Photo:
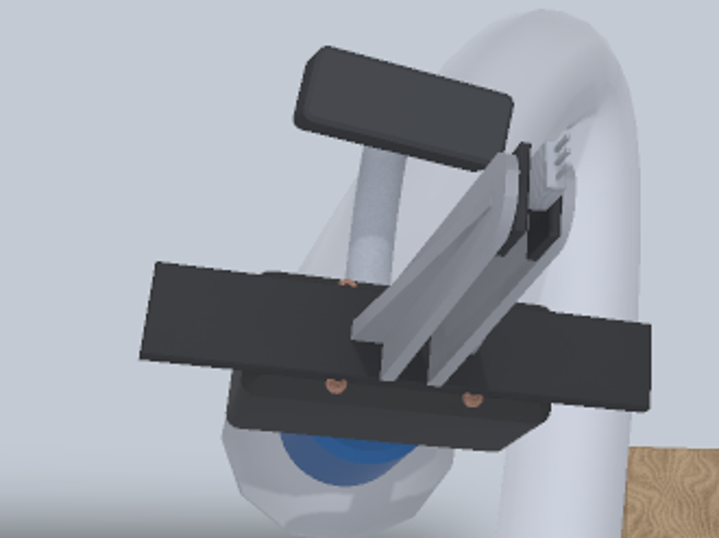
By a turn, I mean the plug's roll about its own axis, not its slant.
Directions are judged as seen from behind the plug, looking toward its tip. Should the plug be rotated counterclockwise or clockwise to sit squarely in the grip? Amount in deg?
counterclockwise, 5°
